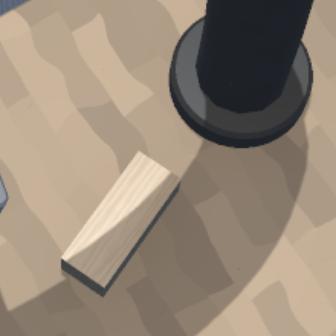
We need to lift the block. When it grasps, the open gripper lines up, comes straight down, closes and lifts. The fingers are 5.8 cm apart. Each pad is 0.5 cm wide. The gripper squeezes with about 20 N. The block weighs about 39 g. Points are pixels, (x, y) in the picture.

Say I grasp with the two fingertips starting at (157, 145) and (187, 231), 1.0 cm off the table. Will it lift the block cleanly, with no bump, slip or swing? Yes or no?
No
